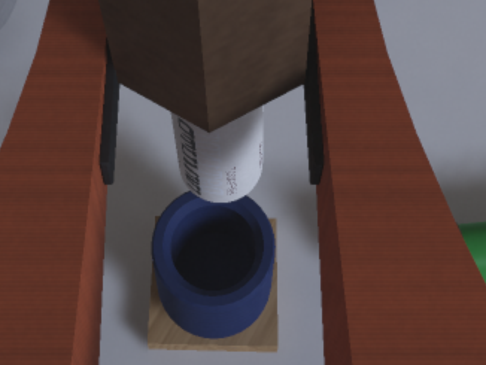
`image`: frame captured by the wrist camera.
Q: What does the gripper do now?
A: Shift the grasped peg 0.1 cm left and 0.4 cm toward the camera. Then push it straight in.
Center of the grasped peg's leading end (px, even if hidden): (220, 164)
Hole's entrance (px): (213, 244)
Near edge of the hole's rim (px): (213, 288)
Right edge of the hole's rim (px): (256, 243)
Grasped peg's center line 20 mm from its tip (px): (216, 103)
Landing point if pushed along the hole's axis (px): (221, 218)
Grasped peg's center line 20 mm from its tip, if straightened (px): (220, 103)
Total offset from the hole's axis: 0.5 cm
